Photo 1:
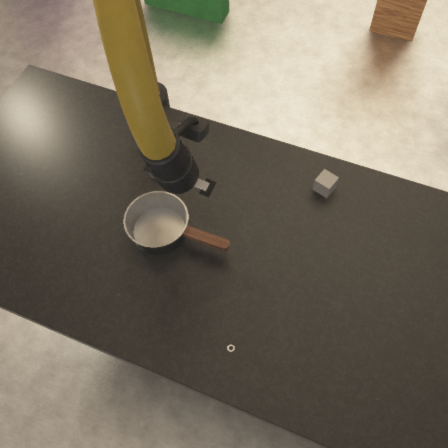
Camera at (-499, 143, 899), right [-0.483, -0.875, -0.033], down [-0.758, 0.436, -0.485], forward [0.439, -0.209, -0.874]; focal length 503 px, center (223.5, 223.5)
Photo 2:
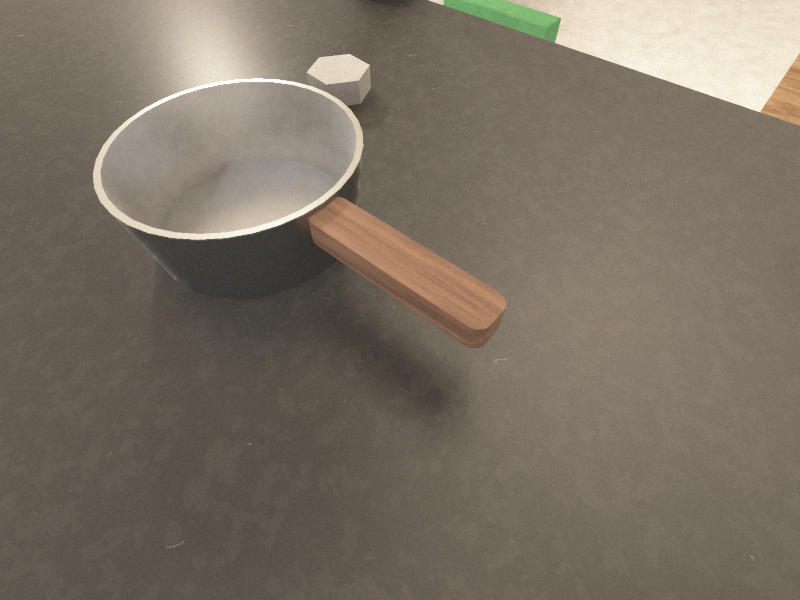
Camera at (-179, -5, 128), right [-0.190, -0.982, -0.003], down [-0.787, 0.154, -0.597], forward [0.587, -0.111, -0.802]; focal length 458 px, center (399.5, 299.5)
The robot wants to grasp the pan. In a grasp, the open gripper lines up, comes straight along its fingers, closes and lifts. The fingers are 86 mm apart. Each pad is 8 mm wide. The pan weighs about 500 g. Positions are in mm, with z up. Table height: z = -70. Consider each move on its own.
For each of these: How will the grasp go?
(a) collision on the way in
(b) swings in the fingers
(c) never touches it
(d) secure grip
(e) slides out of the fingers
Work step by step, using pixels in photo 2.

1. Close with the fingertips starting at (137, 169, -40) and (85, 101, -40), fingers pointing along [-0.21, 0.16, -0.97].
Open fingertips: (49, 116) and (147, 150)
Their height above the table: 30 mm
Way in: a finger hits the pan at (150, 106).
Answer: a

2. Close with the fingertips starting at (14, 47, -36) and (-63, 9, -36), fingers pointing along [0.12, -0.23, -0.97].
Open fingertips: (232, 211) and (318, 319)
Their height above the table: 34 mm
Way in: clear.
The fingers overlap it by 21 mm from their tips.
Width at the pads: 7 mm
Once gripped, the pads press on it about 20° from head-on.
Weight: about 500 g
Center of mass: (257, 200)
That's more twist than the pads can resist.
Answer: b
